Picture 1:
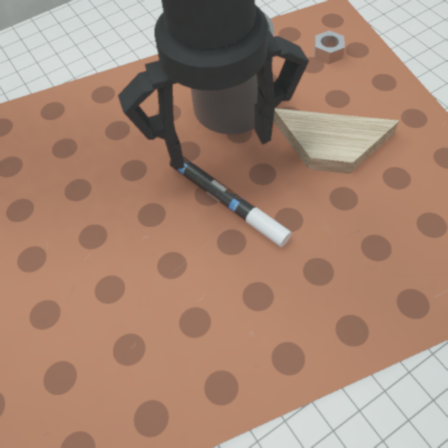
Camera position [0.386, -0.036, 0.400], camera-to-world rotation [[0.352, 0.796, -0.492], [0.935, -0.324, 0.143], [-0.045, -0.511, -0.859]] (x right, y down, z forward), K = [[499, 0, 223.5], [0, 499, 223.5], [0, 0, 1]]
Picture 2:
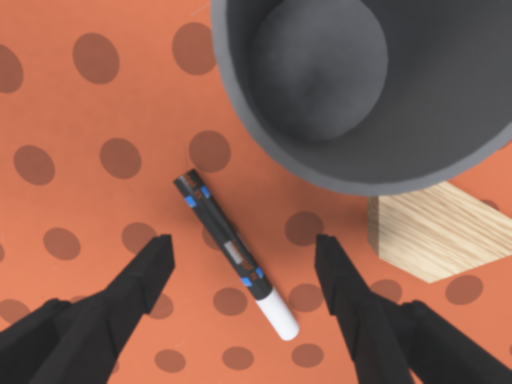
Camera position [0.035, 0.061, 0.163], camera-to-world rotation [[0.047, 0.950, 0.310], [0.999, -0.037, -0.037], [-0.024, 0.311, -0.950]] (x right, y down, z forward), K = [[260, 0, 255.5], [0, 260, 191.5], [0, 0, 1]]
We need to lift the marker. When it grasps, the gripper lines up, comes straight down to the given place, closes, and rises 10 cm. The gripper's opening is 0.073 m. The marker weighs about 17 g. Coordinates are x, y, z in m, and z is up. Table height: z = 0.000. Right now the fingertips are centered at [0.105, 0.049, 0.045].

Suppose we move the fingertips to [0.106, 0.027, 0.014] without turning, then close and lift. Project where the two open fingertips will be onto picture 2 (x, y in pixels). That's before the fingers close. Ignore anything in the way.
[156, 226] and [270, 226]

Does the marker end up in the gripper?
No

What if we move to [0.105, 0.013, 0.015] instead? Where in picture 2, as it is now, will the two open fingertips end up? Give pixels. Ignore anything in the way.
[133, 227] and [248, 227]

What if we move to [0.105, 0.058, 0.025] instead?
[199, 232] and [323, 232]

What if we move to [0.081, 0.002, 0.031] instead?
[93, 200] and [224, 200]

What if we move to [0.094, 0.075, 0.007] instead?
[230, 203] and [344, 202]
